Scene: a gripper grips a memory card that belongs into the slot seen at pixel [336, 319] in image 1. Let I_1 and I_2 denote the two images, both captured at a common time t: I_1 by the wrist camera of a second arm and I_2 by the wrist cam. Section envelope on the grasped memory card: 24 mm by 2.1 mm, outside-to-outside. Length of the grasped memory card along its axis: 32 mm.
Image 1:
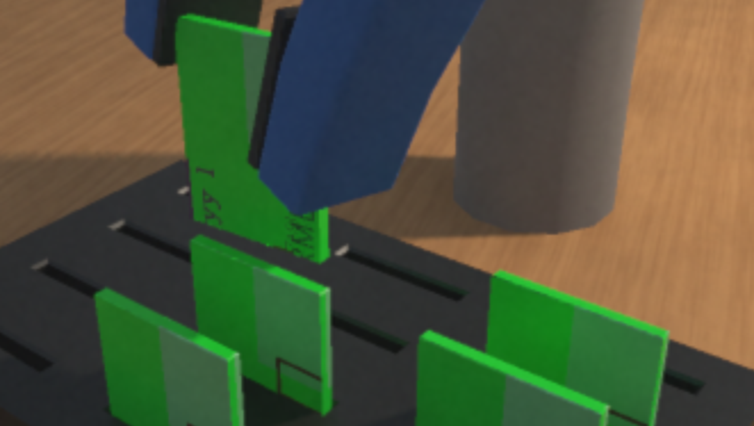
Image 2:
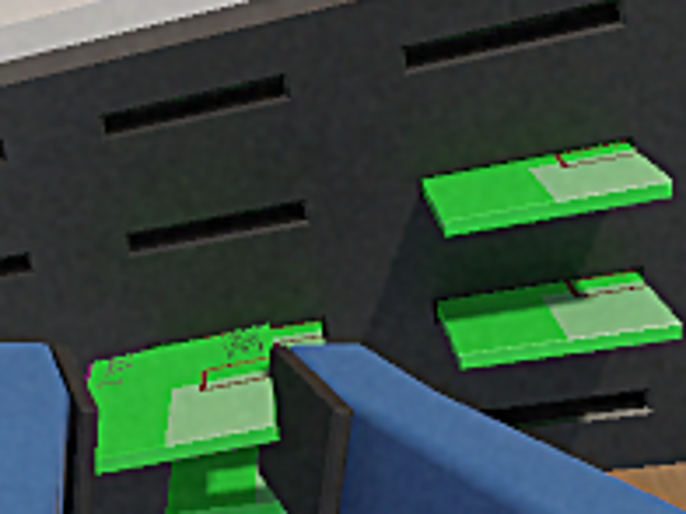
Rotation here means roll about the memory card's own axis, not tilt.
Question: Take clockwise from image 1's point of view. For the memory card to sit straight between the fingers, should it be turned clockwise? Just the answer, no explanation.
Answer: yes

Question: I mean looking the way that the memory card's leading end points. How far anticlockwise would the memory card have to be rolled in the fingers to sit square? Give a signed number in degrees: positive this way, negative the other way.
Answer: -19.6
